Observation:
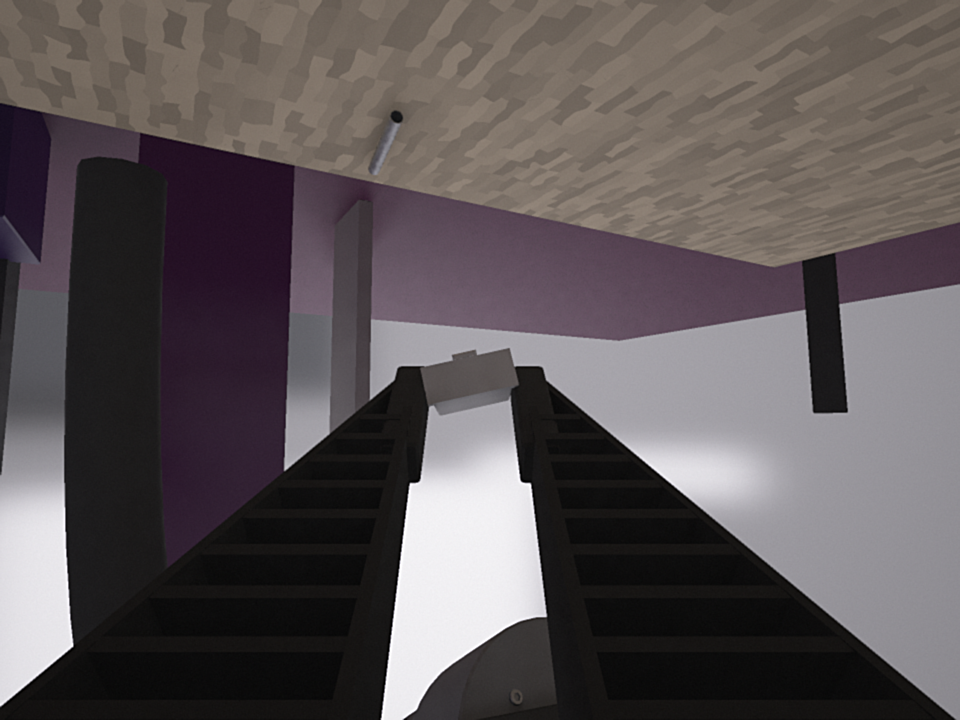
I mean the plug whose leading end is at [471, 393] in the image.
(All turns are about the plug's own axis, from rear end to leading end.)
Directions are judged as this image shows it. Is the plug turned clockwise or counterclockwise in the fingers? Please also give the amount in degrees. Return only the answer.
Counterclockwise, 13°
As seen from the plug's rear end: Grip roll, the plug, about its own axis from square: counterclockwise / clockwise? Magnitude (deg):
Counterclockwise, 13°
